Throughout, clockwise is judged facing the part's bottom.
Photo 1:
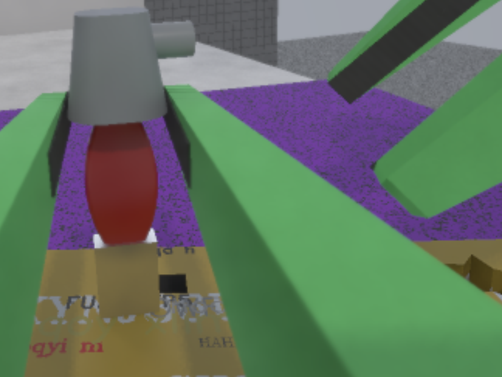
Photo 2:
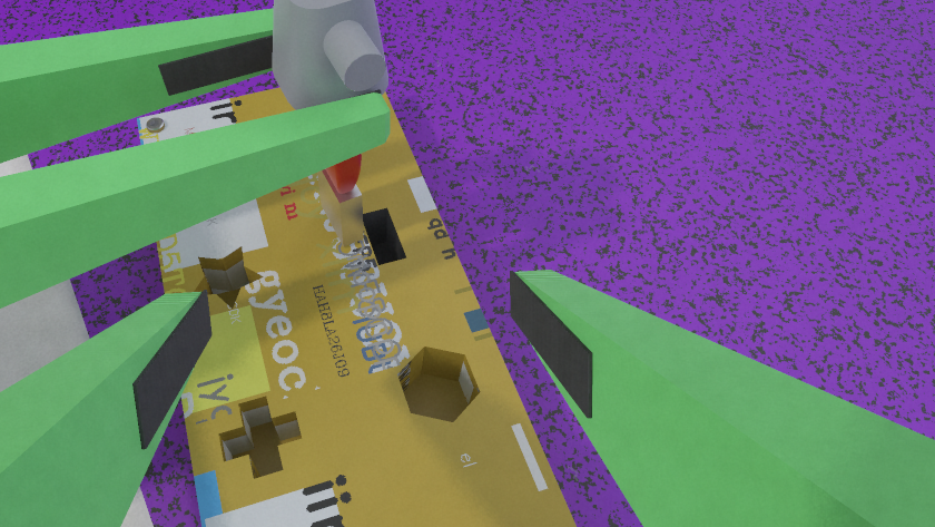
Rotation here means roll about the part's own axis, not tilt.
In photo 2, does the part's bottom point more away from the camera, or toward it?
Away
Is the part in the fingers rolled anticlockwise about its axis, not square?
No
